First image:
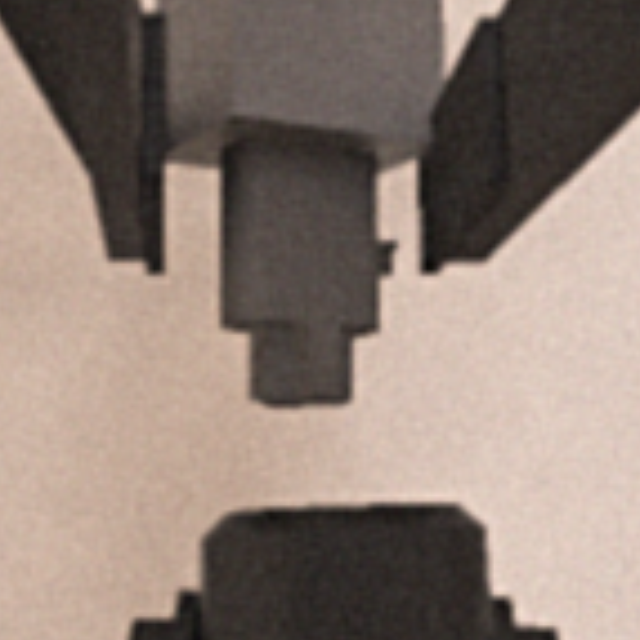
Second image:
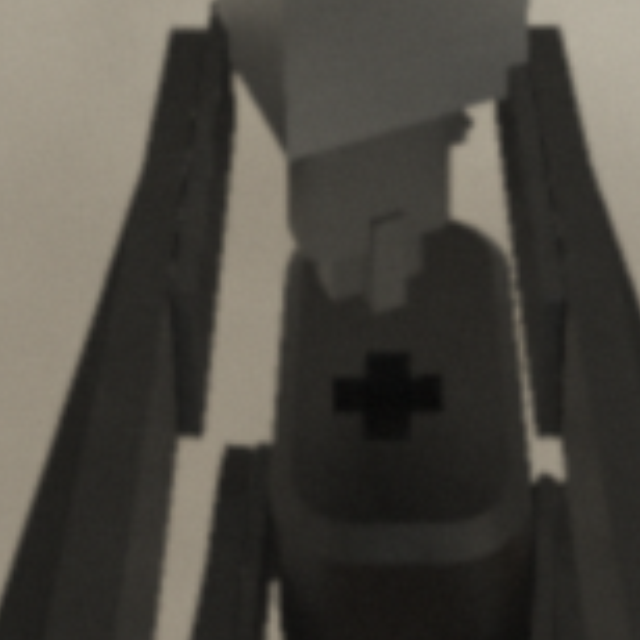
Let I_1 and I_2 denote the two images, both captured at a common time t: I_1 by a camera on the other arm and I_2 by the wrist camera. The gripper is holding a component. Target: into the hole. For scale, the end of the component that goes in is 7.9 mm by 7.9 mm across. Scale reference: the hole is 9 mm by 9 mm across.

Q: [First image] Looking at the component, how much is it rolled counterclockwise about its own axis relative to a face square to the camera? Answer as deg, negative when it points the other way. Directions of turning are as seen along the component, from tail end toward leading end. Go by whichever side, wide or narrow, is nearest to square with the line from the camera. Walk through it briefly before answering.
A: Across its leading end, its midline runs from (256, 400) to (345, 405)
Square to the camera, that would run from (251, 403) to (351, 402)
So it's rolled about 28° counterclockwise
Final answer: 28
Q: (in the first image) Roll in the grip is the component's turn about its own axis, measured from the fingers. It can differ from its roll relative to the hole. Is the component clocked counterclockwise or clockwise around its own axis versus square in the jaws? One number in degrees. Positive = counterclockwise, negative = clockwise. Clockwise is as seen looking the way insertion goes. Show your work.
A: Across its leading end, its midline runs from (256, 400) to (345, 405)
Square in the fingers, that would run from (251, 403) to (351, 403)
So it's rolled about 23° counterclockwise
Final answer: 23
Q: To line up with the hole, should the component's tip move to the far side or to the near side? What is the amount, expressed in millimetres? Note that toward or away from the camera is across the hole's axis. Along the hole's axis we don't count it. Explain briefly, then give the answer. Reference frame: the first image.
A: The first image: leading end at (301, 403), hole at (323, 516)
The second image: leading end at (370, 276), hole at (387, 391)
Let g be the gap along the axis, d the offset away from the first image's camera, and s the offset to the right in the first image
s ≈ -1.4 mm
In the first image it looks 8.9 mm out along the axis: 1.0 g - 0.07 d = 8.9
In the second image it looks 8.4 mm out along the axis: 0.69 g + 0.72 d - 0.07 s = 8.4
Solving: g = 9.1 mm, d = 2.8 mm
Final answer: 2.8 mm to the near side
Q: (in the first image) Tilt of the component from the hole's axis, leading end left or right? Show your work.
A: Leading end at (301, 403)
30 mm back along its center line: (297, 45)
If it were straight, that would be at (288, 45)
The difference has a component of 9.5 px right
At about 11.99 px/mm, that's 9.5 / 11.99 = 0.8 mm
Its tail end leans asin(0.8 / 30) = 2° that way, so its leading end points left
Final answer: left
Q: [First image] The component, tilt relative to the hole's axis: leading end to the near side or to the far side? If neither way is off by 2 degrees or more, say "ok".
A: ok
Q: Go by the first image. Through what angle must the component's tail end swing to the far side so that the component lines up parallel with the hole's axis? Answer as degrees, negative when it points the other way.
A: 0
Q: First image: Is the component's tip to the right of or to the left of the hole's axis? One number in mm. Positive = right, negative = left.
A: -1.4
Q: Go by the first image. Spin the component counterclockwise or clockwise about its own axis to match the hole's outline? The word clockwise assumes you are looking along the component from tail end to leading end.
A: clockwise
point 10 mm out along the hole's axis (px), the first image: (318, 385)
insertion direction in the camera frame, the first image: [0.04, 0.96, -0.27]
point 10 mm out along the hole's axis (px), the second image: (383, 294)
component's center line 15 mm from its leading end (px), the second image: (368, 124)
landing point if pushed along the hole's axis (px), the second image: (373, 363)
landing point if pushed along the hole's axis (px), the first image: (305, 520)
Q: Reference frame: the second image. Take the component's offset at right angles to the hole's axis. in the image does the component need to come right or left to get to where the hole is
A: right
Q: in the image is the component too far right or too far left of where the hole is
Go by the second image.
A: too far left
